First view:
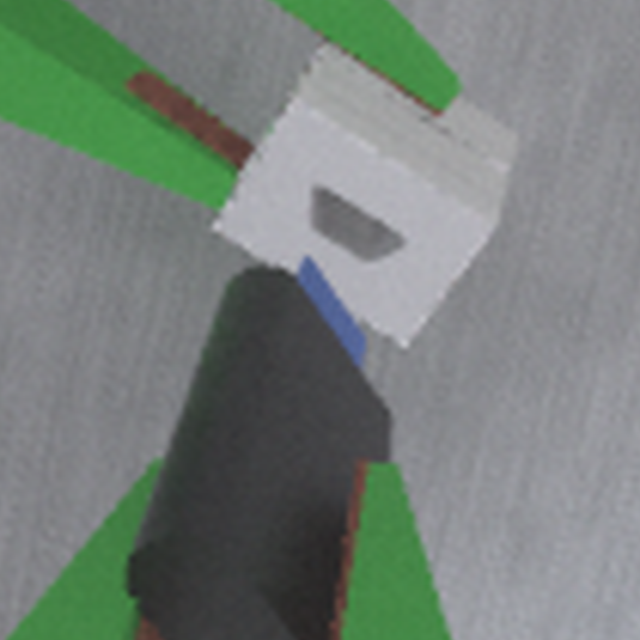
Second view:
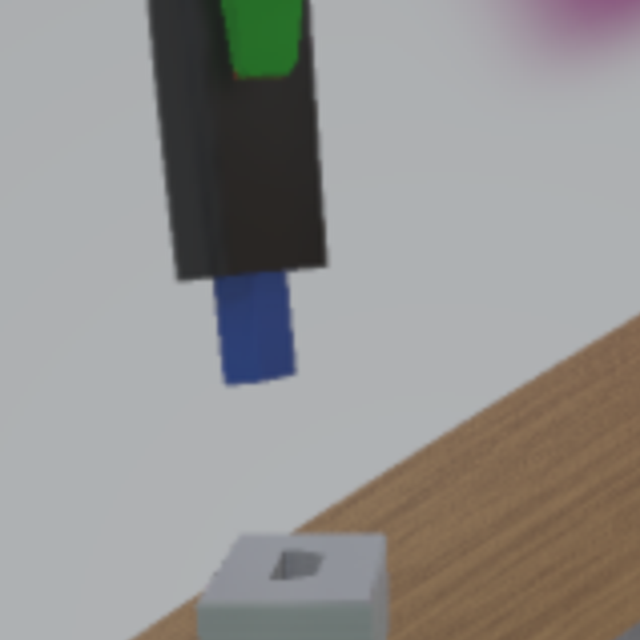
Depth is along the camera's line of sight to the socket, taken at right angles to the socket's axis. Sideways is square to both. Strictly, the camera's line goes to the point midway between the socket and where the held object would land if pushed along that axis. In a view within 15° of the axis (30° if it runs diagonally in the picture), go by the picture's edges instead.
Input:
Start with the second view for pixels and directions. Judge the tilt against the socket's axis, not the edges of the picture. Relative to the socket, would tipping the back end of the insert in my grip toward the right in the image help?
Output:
Yes
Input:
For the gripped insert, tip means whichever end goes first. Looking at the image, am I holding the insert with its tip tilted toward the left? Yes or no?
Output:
No
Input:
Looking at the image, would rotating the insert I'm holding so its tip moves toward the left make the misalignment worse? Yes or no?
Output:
No
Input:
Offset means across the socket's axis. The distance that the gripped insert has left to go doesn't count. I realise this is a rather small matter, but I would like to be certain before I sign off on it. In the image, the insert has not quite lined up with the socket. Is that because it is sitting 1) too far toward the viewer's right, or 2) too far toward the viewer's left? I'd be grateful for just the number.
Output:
2
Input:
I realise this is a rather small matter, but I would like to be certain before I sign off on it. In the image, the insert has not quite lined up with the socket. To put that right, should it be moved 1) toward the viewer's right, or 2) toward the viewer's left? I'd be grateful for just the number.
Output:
1
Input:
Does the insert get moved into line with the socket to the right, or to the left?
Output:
right
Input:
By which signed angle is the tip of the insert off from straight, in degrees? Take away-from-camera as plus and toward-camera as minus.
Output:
-4.3°
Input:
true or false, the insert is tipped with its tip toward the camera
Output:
true
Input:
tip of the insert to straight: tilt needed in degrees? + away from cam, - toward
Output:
+4.3°
